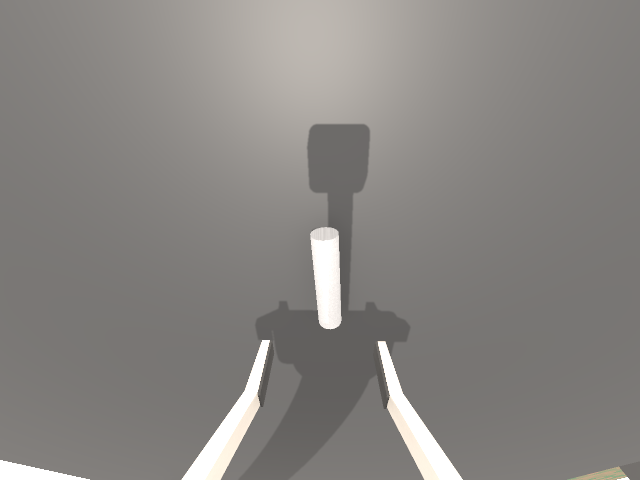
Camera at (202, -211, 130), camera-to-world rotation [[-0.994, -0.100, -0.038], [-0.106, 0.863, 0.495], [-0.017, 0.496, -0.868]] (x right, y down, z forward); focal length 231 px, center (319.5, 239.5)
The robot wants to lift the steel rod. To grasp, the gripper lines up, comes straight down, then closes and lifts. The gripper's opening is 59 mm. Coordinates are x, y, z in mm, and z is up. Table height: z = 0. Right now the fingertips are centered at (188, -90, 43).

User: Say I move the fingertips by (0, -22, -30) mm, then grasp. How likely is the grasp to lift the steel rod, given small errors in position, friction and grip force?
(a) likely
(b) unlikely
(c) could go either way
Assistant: c

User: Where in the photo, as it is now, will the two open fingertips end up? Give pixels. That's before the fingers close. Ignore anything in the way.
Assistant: (282, 284) and (372, 284)

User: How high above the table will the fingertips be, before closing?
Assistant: 13 mm

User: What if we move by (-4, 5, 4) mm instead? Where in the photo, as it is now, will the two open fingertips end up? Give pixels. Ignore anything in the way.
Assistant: (279, 358) and (380, 359)

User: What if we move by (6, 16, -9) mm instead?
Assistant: (266, 348) and (356, 349)

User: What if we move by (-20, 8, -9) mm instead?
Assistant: (307, 344) and (399, 345)
